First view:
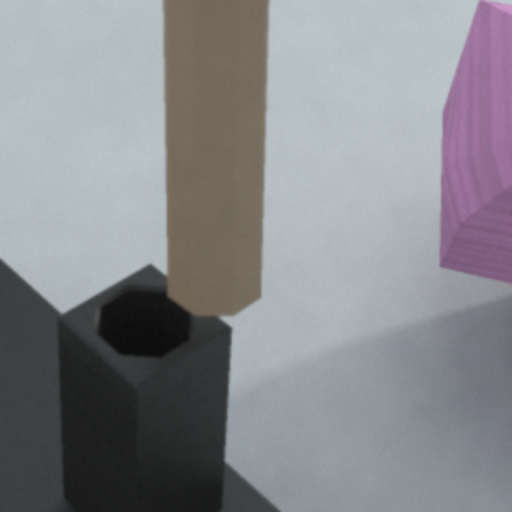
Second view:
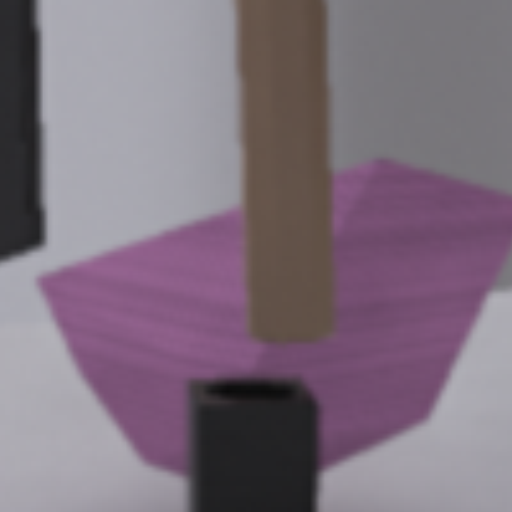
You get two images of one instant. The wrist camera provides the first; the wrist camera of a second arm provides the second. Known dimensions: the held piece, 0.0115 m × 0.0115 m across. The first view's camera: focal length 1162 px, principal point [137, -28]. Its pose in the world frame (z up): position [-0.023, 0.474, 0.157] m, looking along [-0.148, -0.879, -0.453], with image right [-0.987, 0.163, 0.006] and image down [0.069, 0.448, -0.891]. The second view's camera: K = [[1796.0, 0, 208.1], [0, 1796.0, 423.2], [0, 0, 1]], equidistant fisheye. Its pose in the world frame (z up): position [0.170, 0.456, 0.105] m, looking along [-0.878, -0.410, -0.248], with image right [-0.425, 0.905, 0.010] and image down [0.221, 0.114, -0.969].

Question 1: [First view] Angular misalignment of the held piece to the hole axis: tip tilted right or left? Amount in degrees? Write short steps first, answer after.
Tip at [214, 286]
30 mm back along its center line: [215, 78]
If it were straight, that would be at [223, 83]
The difference has a component of 8.2 px left
At about 8.78 px/mm, that's 8.2 / 8.78 = 0.9 mm
Its top leans asin(0.9 / 30) = 2° that way, so its tip points right
So: Right, 2 degrees
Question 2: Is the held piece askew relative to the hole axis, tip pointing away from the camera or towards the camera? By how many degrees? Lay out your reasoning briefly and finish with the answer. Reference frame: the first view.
If it were straight, the held piece would be seen about 48° from end-on
It's seen about 50° from end-on
Its top leans 50 - 48 = 2° away from the camera, so its tip points towards the camera
So: Towards, 2 degrees
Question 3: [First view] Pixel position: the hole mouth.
[144, 319]
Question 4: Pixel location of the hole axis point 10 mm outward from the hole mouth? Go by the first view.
[145, 258]
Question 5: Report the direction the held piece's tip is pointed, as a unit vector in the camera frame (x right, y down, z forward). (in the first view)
[0.02, 0.91, 0.42]
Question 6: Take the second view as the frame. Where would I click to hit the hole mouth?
[252, 389]
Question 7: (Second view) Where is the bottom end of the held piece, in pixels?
[290, 335]
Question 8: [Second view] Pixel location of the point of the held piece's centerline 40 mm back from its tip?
[281, 39]
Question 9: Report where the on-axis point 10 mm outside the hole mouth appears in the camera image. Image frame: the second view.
[253, 315]
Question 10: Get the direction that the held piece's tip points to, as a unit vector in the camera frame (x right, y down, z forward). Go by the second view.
[0.04, 0.97, 0.25]
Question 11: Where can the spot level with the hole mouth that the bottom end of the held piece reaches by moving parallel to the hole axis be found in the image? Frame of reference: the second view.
[289, 378]
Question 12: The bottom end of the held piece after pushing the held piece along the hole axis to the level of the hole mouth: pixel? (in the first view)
[212, 322]
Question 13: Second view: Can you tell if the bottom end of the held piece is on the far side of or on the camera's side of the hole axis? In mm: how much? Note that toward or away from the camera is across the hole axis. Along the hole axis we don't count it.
Far side, 7.1 mm
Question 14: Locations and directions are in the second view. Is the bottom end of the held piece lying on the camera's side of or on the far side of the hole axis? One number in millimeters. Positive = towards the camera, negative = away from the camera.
-7.1
